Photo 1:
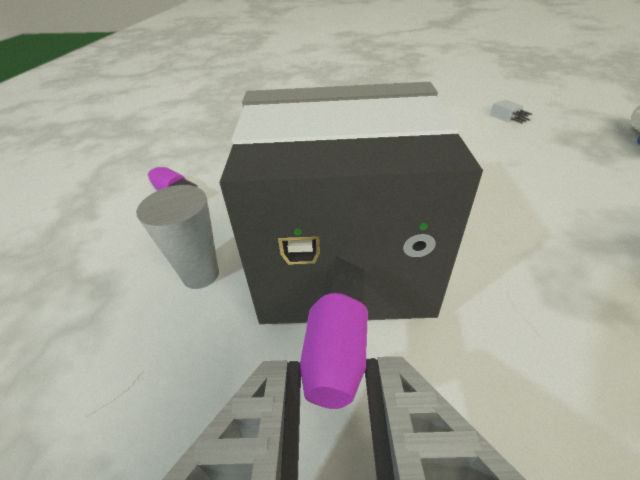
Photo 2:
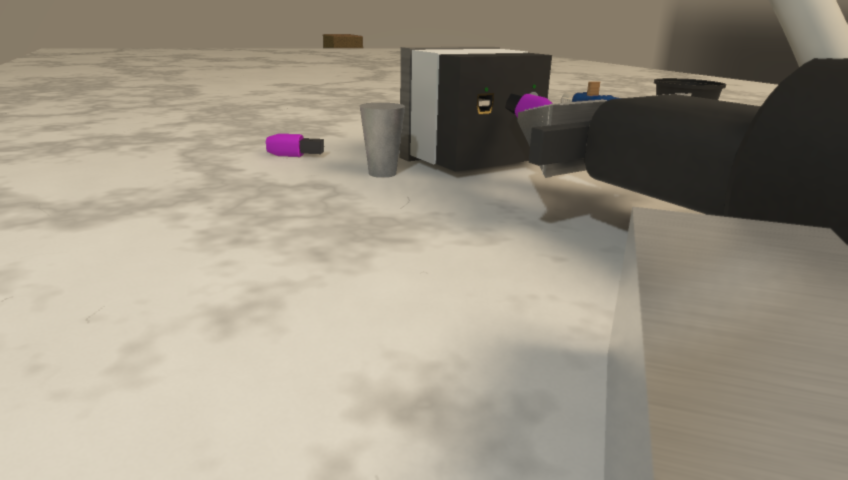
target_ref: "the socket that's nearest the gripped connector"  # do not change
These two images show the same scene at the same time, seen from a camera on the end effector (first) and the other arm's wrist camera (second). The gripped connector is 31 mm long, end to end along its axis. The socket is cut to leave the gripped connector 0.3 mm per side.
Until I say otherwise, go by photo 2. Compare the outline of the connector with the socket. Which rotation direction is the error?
Clockwise

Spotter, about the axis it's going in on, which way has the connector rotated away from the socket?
Clockwise

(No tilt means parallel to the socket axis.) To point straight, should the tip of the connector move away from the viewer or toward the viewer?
toward

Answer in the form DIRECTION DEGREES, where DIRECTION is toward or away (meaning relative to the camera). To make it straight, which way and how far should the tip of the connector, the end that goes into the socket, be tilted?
toward 8.0

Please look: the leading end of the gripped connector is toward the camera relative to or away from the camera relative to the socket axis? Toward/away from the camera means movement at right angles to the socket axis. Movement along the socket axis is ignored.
Away

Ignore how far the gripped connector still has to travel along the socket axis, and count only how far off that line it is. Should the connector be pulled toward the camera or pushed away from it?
pulled

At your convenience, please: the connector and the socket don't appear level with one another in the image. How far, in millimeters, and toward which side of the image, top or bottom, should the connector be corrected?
Toward the bottom, 2.5 mm
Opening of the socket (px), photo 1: (300, 250)
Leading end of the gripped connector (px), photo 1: (342, 270)
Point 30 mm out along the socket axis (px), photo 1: (295, 355)
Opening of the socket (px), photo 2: (485, 103)
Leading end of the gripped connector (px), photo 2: (512, 104)
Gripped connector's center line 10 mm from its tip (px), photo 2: (523, 107)
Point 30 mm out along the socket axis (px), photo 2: (526, 112)
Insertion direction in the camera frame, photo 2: [-0.54, -0.33, 0.78]
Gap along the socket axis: 7.8 mm
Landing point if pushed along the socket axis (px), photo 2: (502, 101)
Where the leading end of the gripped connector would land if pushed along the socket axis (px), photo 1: (341, 248)

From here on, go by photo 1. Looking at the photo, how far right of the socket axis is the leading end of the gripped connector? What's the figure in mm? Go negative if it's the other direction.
10.8

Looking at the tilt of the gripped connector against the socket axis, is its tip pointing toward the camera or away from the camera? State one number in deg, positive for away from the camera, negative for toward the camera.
-0.7
